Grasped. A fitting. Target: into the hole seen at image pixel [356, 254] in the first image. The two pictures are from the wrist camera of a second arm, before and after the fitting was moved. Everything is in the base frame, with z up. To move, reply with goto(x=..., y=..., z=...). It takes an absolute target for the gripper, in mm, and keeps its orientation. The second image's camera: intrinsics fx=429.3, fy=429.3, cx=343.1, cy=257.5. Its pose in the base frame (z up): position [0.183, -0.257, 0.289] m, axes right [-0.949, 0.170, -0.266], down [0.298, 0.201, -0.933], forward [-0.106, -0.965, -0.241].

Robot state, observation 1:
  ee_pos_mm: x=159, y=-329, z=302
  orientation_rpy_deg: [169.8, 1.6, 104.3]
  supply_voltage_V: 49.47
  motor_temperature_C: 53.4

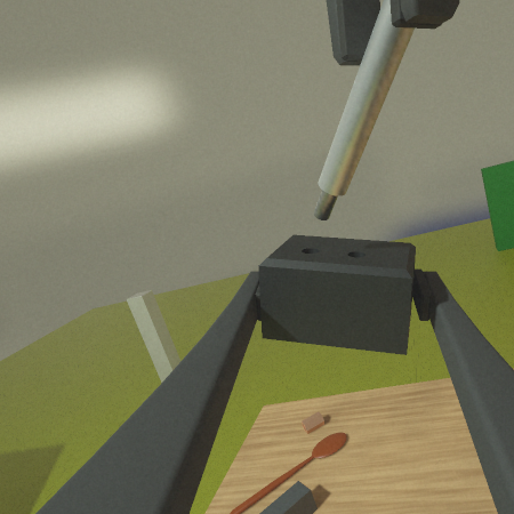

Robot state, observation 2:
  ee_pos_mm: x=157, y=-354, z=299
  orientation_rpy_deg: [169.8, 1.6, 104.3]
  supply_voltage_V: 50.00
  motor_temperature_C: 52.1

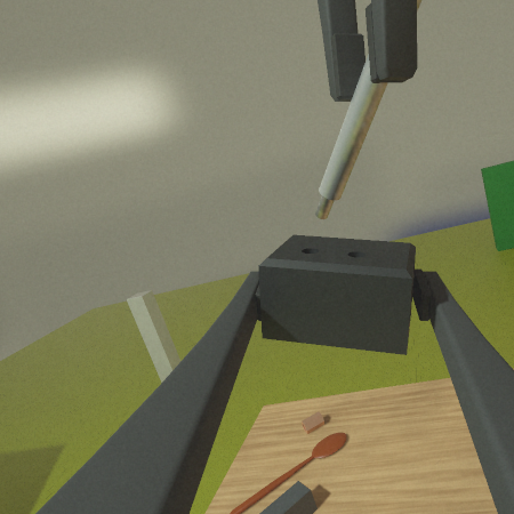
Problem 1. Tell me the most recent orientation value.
[169.8, 1.6, 104.3]

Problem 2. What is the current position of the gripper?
x=157, y=-354, z=299
